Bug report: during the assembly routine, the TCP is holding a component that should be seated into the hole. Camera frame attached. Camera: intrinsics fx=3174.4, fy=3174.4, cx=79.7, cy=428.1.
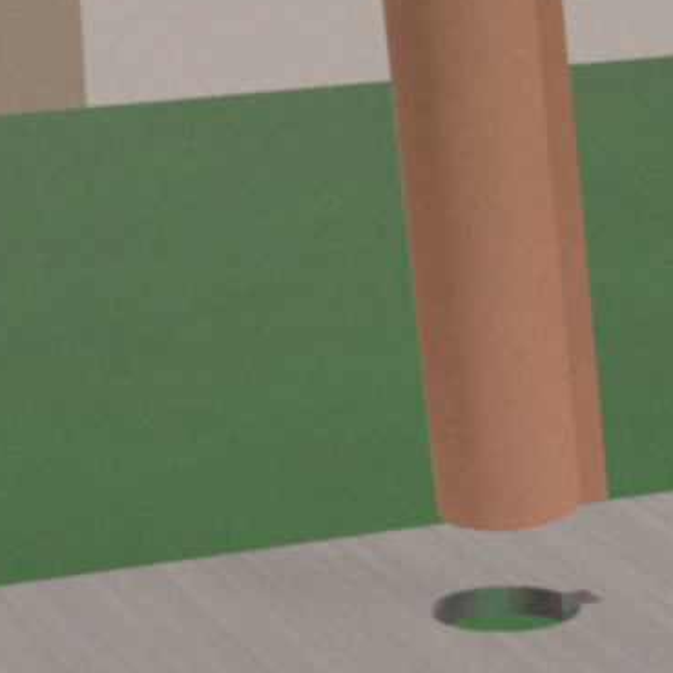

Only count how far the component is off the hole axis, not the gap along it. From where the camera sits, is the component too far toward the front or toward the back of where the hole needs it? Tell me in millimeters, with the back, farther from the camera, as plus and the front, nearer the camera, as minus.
-1 mm
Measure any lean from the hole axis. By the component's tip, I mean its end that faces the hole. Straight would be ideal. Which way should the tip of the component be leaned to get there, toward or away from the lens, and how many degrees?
Toward the lens, 5.5°
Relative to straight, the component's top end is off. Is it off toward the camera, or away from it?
toward
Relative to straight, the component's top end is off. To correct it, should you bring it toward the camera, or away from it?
away
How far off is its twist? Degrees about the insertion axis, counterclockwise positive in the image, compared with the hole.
-21.6
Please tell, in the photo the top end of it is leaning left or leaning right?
left
